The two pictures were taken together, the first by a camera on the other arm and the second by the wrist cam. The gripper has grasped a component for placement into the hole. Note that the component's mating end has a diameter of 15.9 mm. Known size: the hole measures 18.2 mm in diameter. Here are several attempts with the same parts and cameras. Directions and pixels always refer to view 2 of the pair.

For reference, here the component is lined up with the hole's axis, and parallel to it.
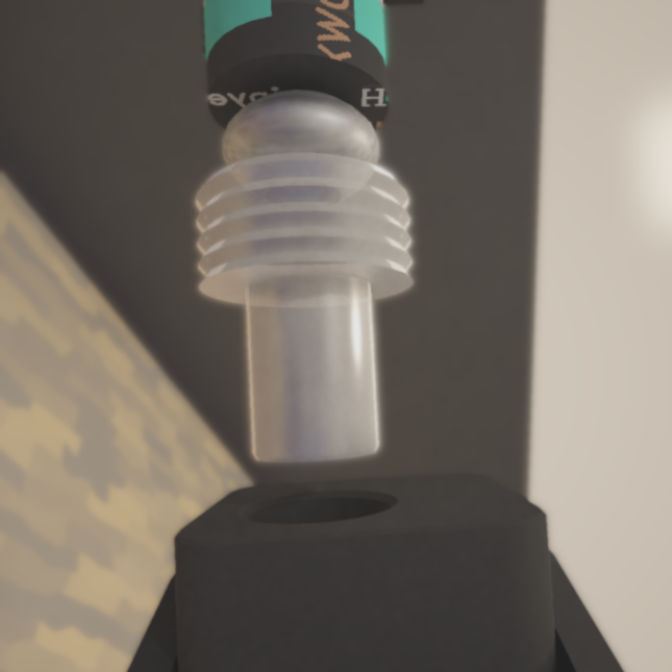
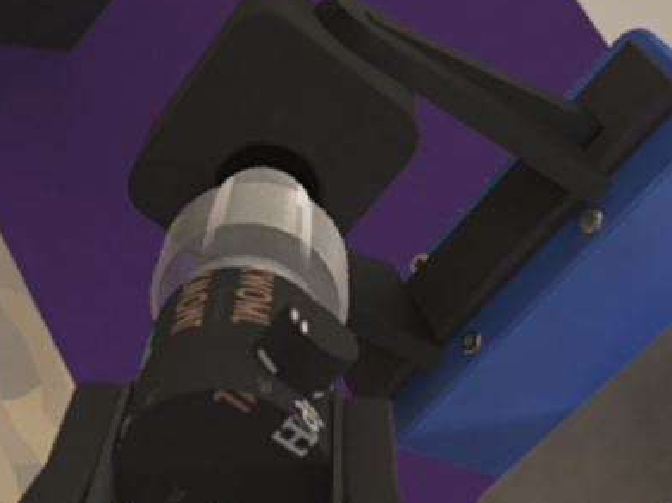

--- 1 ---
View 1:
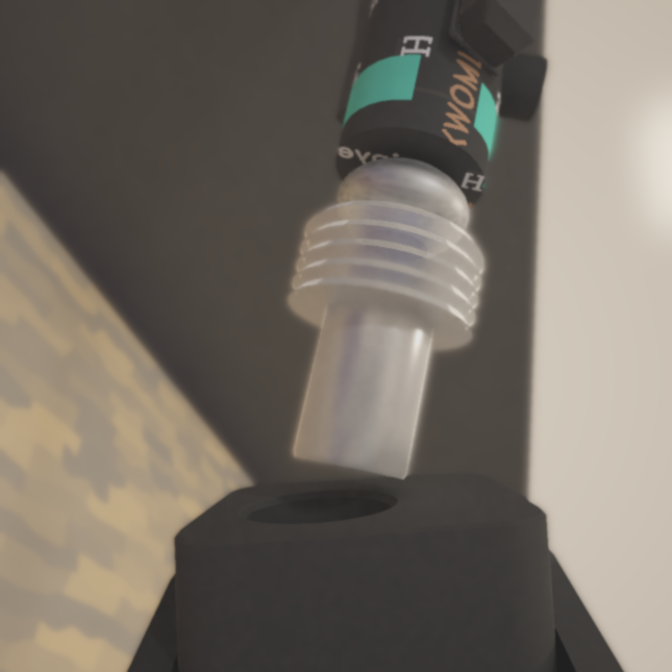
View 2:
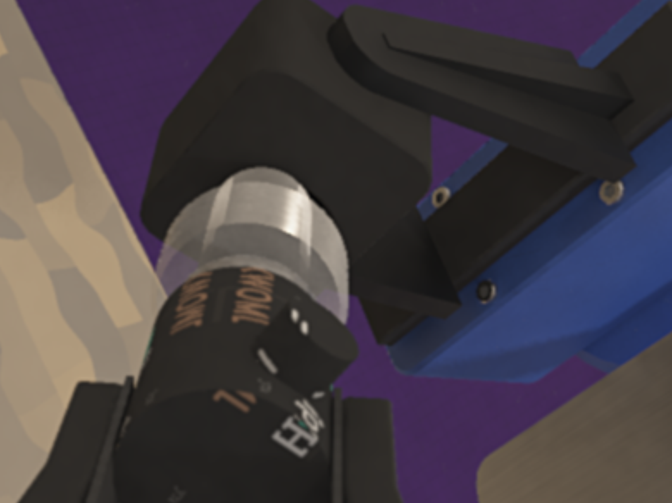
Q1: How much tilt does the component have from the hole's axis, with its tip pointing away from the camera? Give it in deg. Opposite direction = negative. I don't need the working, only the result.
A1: 17

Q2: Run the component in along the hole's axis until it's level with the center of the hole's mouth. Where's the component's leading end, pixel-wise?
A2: [264, 199]

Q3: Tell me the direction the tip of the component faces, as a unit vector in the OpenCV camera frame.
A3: [0.10, -0.51, 0.86]

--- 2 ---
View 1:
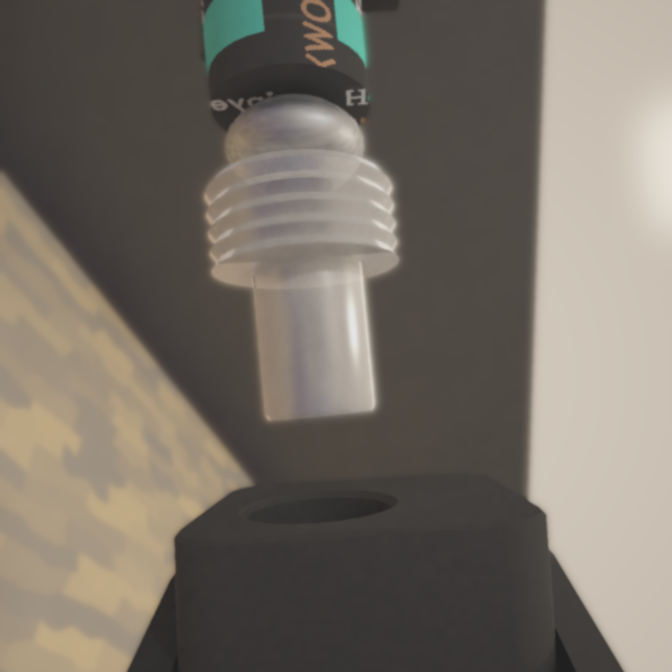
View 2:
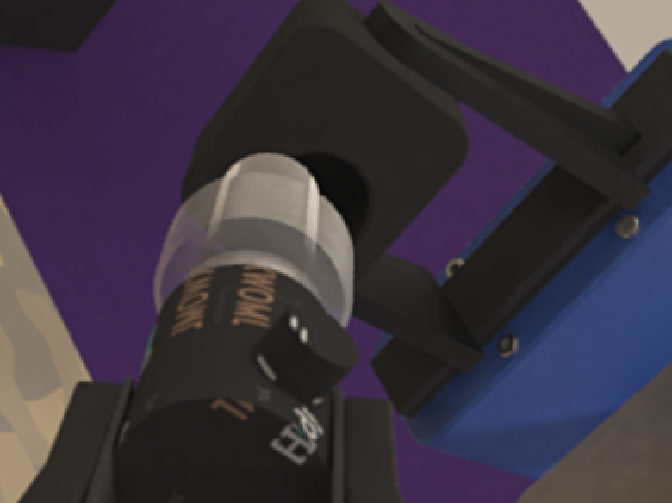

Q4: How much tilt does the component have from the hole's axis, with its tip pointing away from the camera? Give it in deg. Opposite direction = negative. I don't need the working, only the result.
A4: -3

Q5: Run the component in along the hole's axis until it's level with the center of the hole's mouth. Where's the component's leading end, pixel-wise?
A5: [272, 174]

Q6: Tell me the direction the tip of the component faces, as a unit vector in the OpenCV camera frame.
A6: [0.12, -0.54, 0.83]
